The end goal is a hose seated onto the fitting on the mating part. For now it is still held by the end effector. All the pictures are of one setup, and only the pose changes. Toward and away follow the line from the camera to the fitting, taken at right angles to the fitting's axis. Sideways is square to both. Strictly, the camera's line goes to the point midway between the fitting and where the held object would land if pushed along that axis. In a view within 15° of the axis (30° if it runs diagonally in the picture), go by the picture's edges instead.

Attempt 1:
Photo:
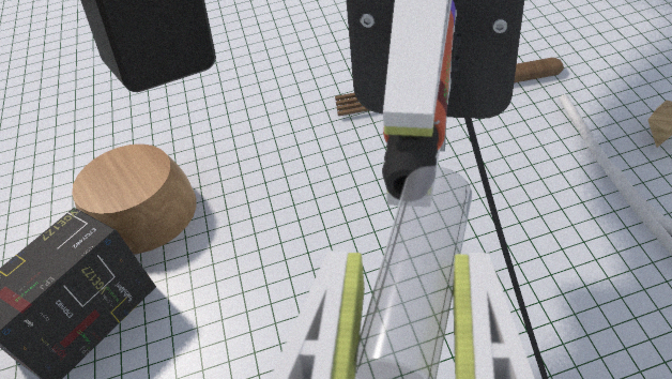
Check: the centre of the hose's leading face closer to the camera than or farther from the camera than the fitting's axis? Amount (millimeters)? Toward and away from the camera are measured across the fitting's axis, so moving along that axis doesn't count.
1 mm closer

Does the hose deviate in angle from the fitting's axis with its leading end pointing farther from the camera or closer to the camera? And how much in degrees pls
4° closer

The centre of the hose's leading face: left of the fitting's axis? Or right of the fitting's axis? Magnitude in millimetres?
6 mm right

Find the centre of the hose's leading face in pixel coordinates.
(438, 190)

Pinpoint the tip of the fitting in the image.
(407, 186)

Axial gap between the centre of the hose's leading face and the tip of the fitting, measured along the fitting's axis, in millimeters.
1 mm

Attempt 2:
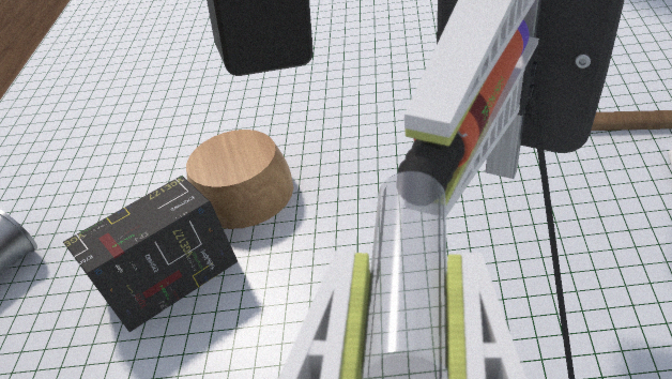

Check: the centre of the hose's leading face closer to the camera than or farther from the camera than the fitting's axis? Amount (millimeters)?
0 mm

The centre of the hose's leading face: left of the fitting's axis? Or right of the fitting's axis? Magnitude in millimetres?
0 mm

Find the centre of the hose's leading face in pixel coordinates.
(411, 196)

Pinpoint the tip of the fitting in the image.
(416, 189)

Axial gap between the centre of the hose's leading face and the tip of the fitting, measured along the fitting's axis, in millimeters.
3 mm

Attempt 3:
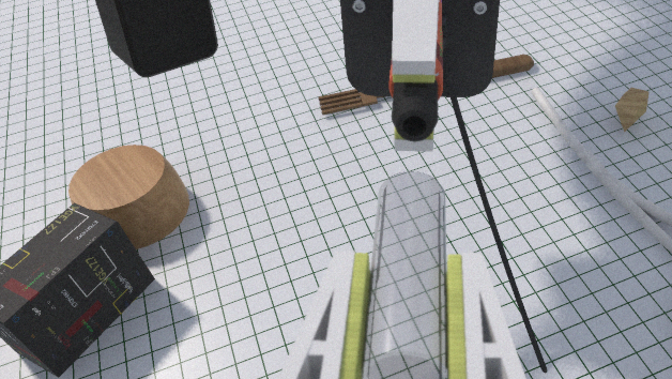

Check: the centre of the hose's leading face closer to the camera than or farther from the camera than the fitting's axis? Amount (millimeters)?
0 mm

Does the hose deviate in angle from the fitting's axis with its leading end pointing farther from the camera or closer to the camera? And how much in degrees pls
0°

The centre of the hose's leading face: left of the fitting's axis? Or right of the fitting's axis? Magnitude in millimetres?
0 mm

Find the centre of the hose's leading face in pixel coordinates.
(411, 196)

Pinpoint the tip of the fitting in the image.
(414, 126)

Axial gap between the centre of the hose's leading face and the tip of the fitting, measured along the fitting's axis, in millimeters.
25 mm

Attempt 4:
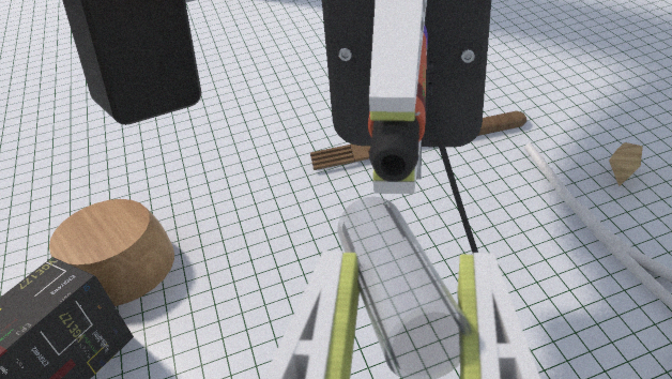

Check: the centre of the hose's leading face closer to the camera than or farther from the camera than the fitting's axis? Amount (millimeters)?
7 mm farther

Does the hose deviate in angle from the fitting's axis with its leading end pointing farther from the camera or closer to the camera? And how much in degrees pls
14° farther

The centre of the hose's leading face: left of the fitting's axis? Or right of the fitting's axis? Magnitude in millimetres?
3 mm left

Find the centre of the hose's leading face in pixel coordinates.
(370, 226)

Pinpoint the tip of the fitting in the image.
(393, 165)

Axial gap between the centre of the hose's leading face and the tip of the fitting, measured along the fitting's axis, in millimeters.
14 mm

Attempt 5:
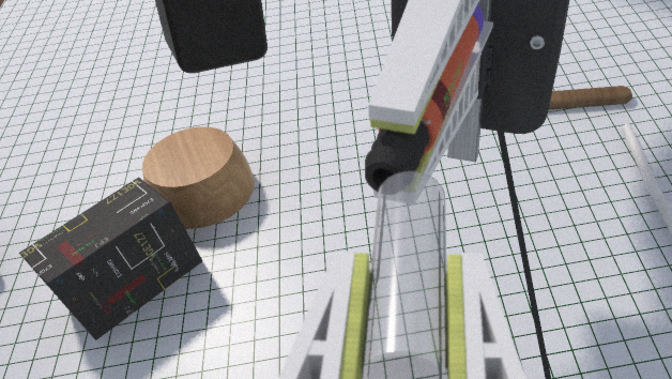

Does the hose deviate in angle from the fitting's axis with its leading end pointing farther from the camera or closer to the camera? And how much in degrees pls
5° farther

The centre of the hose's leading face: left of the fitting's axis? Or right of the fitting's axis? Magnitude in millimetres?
7 mm right

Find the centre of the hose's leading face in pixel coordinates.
(411, 196)

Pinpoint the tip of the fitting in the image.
(384, 178)

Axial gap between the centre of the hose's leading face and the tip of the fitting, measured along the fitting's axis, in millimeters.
4 mm

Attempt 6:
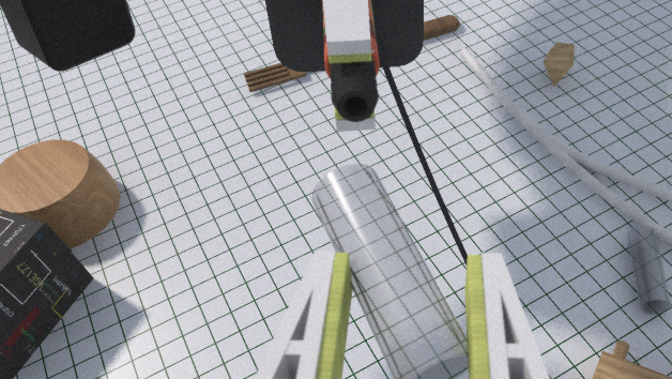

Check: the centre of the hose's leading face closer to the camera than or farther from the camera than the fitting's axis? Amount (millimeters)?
2 mm closer

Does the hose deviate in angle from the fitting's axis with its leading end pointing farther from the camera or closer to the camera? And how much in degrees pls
8° closer

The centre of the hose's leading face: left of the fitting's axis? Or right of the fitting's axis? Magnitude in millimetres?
4 mm left

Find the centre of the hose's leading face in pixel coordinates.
(344, 188)

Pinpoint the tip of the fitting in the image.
(355, 106)

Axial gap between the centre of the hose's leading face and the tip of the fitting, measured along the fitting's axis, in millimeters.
30 mm

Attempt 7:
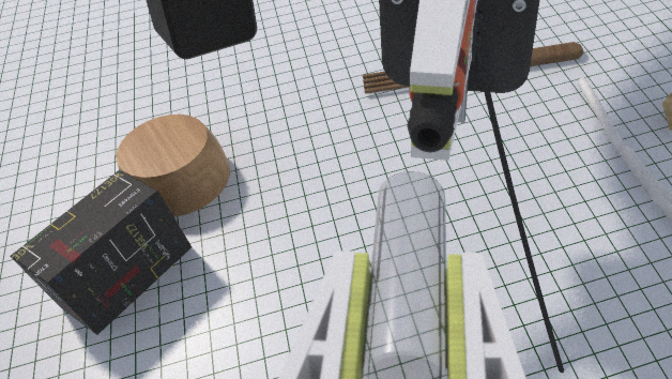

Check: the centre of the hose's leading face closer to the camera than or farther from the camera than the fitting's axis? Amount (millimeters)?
3 mm closer

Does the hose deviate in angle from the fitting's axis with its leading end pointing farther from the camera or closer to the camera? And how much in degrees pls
4° farther

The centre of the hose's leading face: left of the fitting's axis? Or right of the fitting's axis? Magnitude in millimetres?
1 mm left

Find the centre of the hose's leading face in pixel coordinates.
(411, 196)

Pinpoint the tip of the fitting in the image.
(428, 137)

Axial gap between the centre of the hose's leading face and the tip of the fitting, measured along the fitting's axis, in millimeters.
24 mm

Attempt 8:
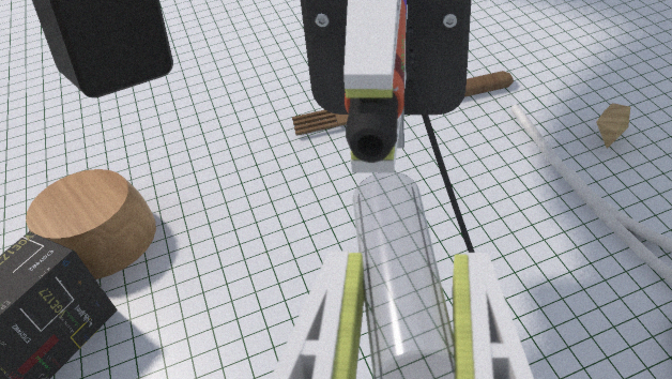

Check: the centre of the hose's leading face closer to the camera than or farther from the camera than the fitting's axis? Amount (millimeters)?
5 mm farther

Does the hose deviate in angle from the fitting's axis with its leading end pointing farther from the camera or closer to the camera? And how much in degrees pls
1° closer

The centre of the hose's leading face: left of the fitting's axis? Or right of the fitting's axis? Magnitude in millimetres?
4 mm right

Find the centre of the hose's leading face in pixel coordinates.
(386, 197)

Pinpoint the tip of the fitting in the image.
(370, 145)

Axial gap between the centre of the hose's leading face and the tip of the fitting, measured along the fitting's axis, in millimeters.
11 mm
